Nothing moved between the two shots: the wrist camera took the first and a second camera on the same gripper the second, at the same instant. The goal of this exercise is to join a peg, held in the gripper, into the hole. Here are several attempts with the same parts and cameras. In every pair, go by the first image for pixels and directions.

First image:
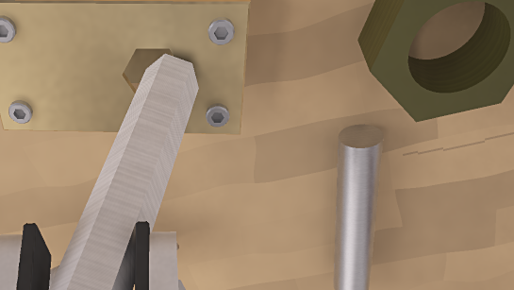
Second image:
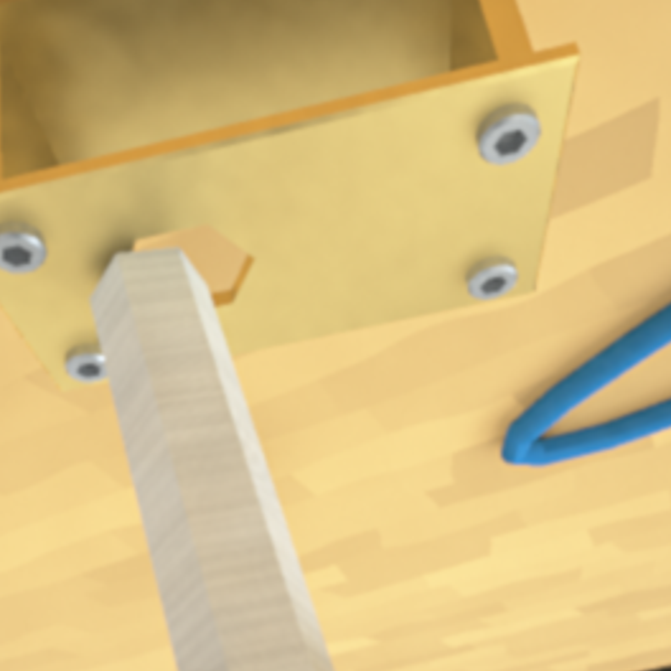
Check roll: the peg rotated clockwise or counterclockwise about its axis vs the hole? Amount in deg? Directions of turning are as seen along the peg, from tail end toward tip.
clockwise, 16°
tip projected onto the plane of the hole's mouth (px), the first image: (172, 75)

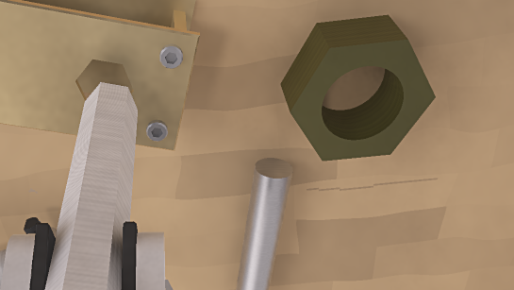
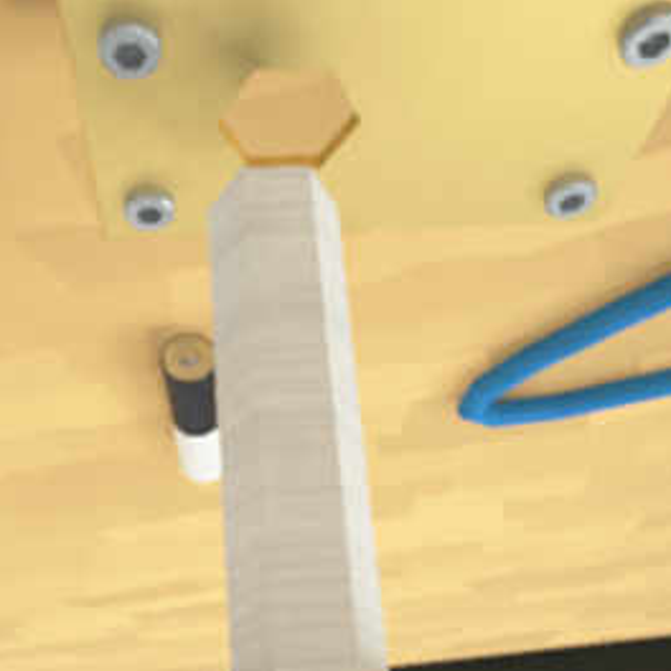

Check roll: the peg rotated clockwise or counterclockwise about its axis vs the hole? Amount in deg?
0°
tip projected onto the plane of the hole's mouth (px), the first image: (114, 86)

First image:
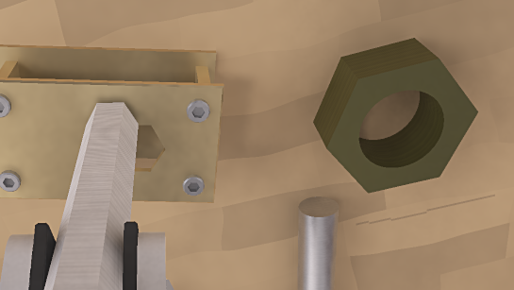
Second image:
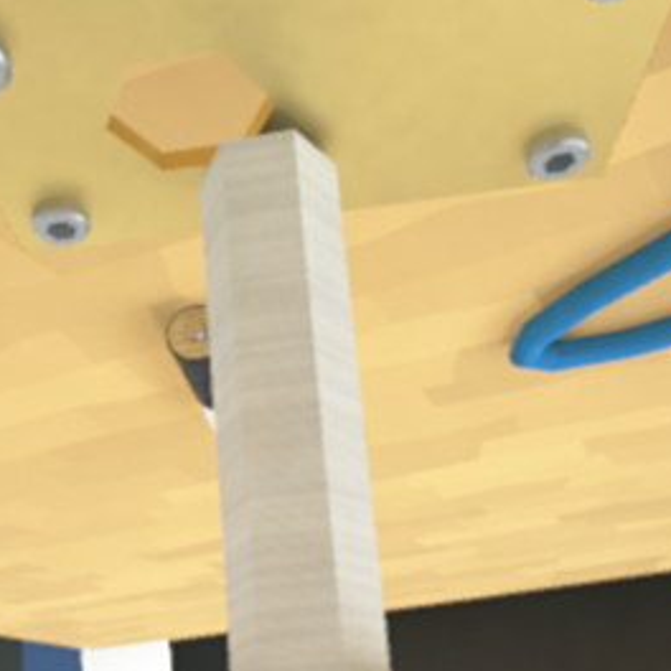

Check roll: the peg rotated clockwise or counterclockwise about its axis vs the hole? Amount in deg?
counterclockwise, 3°
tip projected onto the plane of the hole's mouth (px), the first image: (112, 121)

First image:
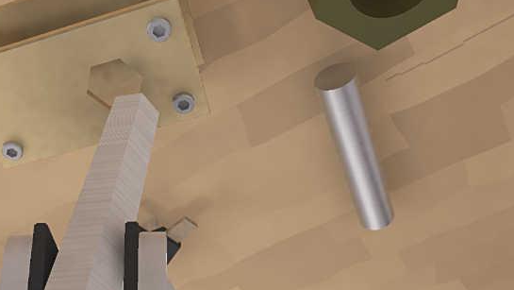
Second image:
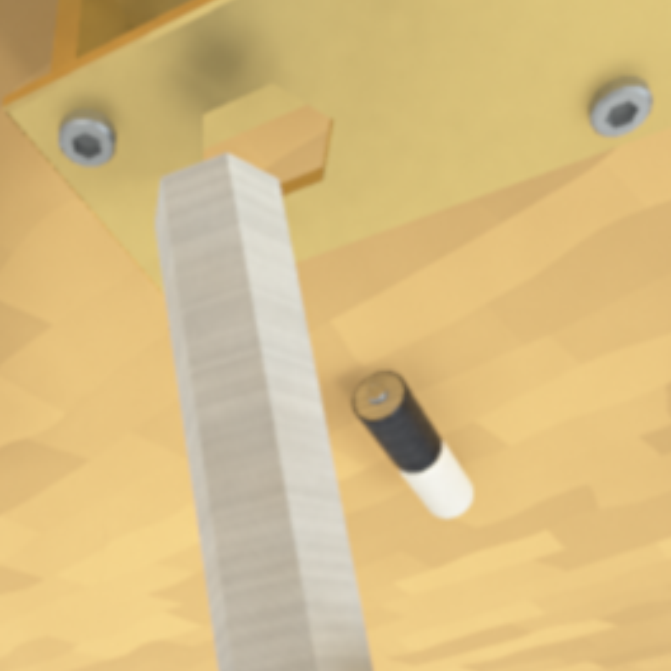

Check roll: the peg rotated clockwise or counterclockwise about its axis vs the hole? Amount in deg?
clockwise, 7°
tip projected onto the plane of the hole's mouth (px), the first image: (134, 95)
